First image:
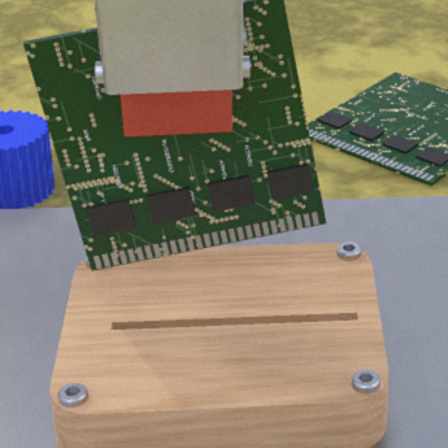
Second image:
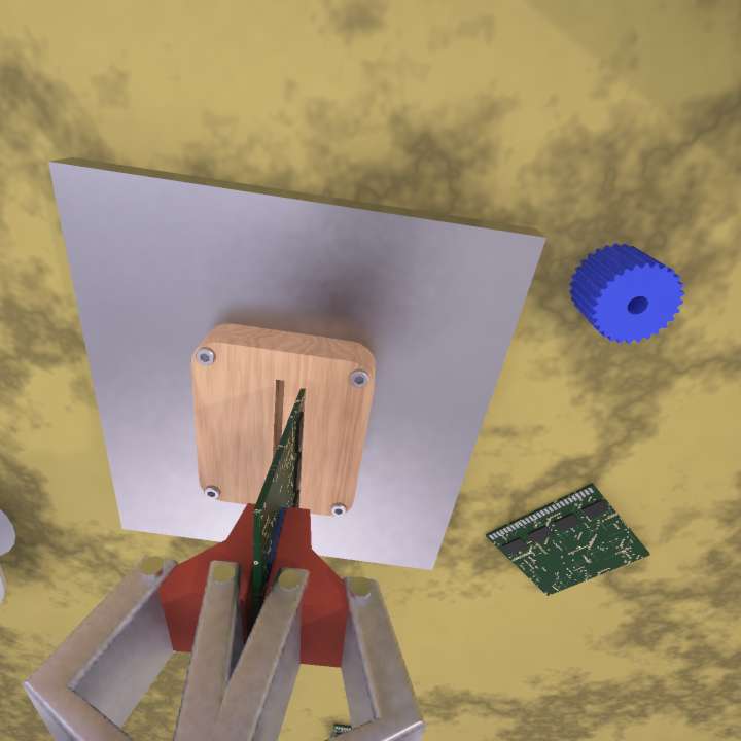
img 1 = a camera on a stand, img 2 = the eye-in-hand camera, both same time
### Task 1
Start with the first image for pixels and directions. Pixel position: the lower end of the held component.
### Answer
(210, 245)
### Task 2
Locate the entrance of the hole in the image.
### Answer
(235, 321)
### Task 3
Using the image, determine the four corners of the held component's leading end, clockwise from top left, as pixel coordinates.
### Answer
(95, 267), (322, 221), (323, 224), (95, 270)
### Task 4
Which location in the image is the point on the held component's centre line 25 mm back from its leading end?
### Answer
(188, 156)
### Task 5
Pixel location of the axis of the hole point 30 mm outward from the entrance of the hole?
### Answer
(232, 213)
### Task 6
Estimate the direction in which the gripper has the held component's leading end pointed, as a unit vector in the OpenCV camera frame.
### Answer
[0.13, 0.88, 0.46]
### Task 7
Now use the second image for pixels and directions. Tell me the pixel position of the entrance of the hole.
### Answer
(277, 444)
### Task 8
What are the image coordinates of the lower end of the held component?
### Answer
(299, 463)
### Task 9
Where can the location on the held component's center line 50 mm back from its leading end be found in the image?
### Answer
(266, 580)
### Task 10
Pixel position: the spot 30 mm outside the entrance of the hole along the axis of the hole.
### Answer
(256, 506)
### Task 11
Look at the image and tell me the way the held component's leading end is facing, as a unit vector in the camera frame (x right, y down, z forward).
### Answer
[0.03, -0.36, 0.93]
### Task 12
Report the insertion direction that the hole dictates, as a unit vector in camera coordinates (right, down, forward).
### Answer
[0.05, -0.51, 0.86]
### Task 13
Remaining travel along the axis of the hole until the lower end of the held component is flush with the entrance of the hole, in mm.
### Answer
14.5 mm
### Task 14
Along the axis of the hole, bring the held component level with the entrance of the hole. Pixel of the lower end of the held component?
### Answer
(306, 436)
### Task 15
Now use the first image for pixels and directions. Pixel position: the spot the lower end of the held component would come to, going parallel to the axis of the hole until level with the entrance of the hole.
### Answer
(212, 295)
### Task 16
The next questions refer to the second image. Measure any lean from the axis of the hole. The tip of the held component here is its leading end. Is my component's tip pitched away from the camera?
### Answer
Yes.
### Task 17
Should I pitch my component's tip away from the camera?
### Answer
No.
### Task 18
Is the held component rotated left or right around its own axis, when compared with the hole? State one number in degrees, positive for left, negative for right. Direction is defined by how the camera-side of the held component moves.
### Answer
2.9
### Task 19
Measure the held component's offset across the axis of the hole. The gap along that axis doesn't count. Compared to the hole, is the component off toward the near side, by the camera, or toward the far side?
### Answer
Toward the near side, 7.3 mm.
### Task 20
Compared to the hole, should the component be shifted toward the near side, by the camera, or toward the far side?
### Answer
Toward the far side, 7.3 mm.
